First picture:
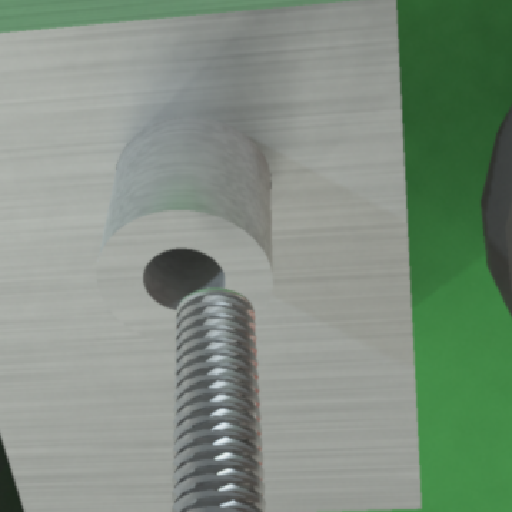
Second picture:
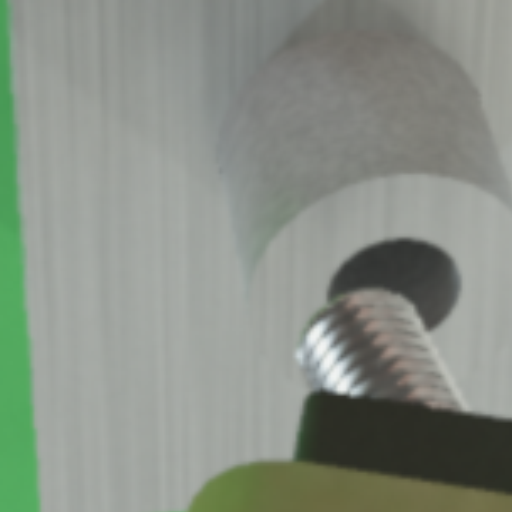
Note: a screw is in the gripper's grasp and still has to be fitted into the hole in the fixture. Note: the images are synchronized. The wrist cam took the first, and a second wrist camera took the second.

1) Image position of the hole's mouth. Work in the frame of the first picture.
(184, 280)
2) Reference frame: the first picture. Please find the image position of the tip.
(215, 311)
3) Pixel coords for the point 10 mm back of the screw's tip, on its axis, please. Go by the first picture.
(217, 465)
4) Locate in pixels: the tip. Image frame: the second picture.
(356, 337)
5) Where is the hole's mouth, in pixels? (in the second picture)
(394, 292)
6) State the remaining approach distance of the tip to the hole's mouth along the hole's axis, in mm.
6 mm
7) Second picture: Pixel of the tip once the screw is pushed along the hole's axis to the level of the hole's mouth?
(333, 246)
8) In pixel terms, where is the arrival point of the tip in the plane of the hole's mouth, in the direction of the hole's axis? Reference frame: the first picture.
(218, 248)
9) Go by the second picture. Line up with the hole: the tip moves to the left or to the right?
Right
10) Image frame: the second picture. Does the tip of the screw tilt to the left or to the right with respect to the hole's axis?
Left
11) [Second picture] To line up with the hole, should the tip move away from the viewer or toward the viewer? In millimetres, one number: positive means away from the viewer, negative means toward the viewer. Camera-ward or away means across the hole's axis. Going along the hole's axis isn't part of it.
3
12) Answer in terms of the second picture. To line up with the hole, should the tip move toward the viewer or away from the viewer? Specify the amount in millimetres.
Away, 3 mm
